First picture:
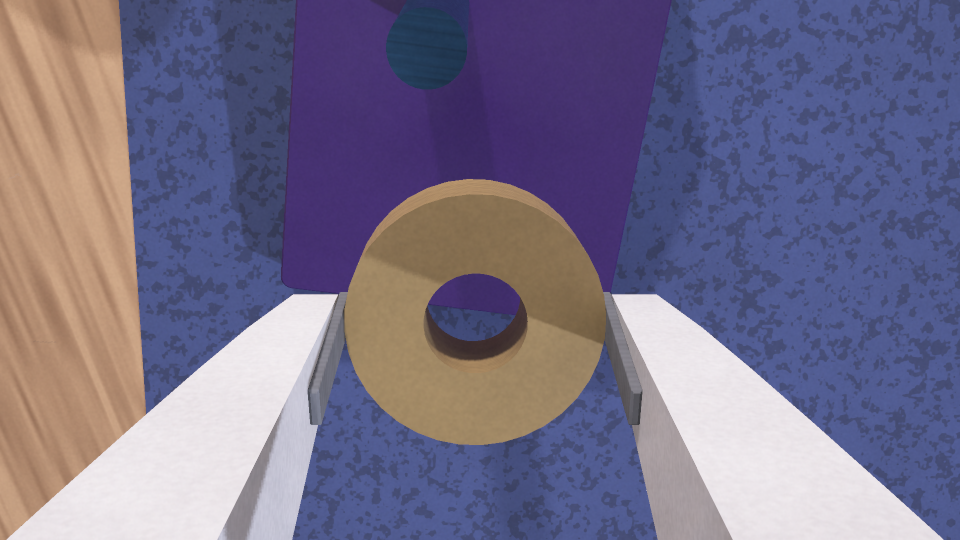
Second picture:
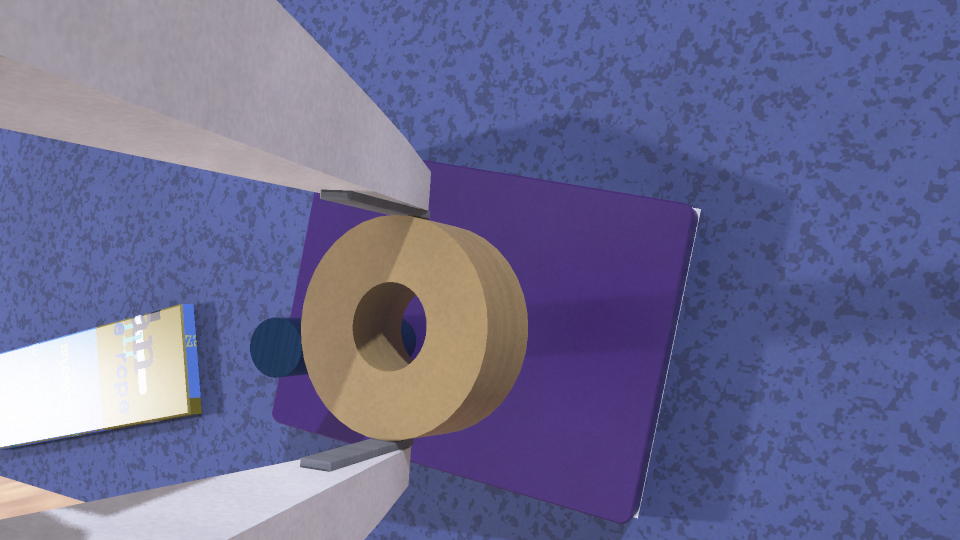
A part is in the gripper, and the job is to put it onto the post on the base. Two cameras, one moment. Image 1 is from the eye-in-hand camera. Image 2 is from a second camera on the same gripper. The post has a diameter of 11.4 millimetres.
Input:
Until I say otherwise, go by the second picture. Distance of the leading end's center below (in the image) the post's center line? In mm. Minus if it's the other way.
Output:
-2

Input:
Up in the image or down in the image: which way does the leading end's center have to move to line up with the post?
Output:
down

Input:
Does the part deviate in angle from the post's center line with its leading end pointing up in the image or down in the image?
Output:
down

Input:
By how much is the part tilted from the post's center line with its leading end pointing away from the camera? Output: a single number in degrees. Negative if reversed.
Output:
-9

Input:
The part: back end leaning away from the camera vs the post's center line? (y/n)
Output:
yes

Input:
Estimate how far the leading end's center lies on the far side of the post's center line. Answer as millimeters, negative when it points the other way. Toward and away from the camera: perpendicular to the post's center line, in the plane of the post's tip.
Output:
-36

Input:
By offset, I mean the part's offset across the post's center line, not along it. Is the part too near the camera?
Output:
Yes

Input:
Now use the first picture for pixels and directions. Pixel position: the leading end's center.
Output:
(473, 296)

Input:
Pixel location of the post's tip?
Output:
(426, 49)

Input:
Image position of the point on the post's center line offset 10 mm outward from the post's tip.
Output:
(422, 61)

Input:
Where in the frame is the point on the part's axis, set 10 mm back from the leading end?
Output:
(474, 315)

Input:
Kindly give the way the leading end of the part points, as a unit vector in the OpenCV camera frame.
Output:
[-0.02, -0.24, 0.97]

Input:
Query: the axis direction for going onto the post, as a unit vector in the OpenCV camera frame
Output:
[0.00, -0.39, 0.92]

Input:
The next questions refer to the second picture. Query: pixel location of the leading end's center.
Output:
(435, 328)

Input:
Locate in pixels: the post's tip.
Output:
(275, 347)

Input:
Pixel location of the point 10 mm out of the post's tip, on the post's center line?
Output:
(244, 349)

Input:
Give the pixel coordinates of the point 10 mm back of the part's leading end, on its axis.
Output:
(402, 327)

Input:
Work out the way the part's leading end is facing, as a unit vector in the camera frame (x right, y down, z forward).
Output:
[0.49, 0.08, 0.87]

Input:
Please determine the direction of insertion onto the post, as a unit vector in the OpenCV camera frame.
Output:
[0.35, 0.04, 0.94]

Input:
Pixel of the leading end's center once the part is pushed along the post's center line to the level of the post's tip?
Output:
(449, 328)

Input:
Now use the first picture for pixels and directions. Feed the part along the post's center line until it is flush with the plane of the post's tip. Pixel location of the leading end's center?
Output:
(473, 279)

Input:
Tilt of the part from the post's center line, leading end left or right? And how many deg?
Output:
left, 1 deg
